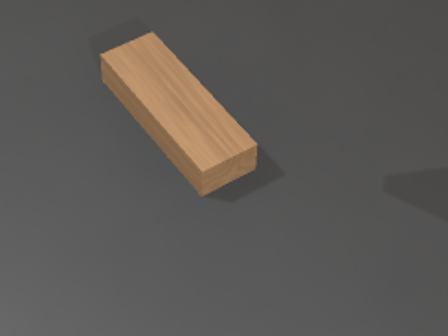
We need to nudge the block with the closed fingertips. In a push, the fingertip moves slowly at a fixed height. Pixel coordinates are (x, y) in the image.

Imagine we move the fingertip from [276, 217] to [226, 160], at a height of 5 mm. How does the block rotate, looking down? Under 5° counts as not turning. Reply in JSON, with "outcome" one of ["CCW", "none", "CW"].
{"outcome": "none"}
